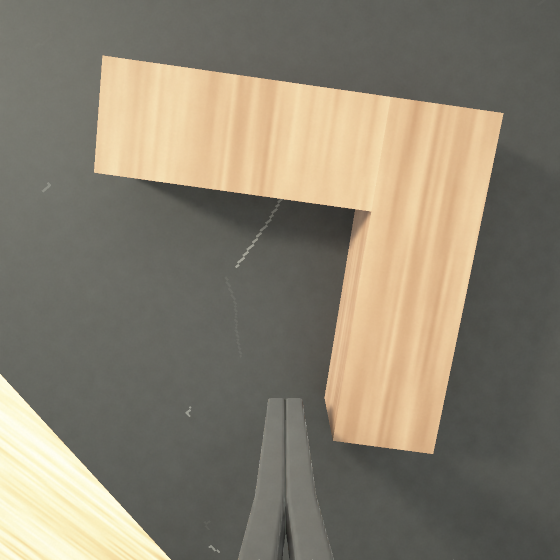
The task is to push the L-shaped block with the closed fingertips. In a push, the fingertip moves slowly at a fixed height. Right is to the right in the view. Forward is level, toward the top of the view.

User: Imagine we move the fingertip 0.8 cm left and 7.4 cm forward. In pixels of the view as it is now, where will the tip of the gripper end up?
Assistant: [252, 123]

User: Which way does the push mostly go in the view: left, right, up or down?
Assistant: up

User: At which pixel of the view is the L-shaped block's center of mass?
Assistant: [334, 219]

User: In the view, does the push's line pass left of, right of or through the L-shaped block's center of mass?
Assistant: Left of it

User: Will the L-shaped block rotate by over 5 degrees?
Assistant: Yes.

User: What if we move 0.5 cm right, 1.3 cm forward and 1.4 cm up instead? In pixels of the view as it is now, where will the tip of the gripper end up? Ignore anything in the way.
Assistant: [305, 395]

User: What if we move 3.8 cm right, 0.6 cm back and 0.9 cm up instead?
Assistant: [441, 460]
